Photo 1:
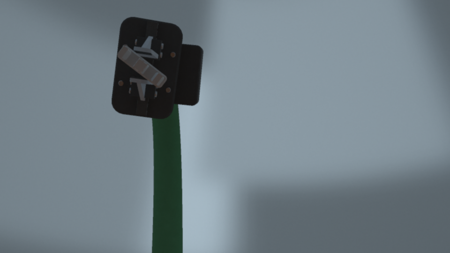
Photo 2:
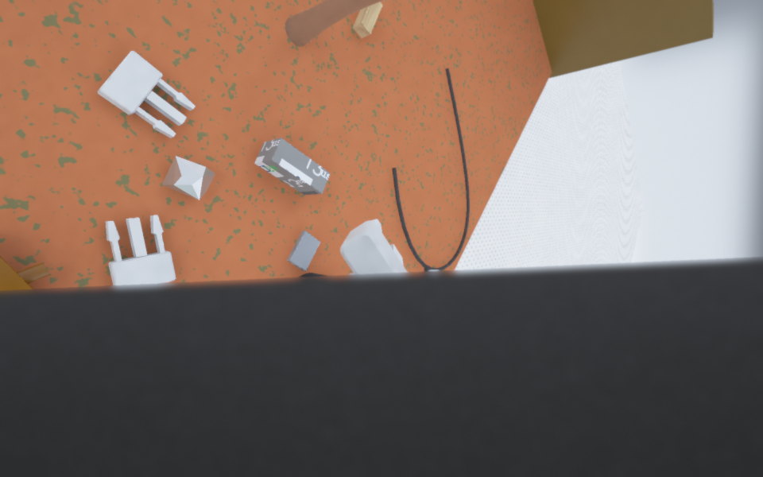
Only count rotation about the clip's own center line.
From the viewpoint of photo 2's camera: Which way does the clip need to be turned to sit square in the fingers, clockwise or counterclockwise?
Clockwise
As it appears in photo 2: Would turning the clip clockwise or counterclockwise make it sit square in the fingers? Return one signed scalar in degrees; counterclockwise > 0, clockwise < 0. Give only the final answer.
-30
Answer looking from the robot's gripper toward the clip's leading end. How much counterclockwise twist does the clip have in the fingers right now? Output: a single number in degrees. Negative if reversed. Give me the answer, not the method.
30
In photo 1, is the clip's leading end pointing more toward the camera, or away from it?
Toward
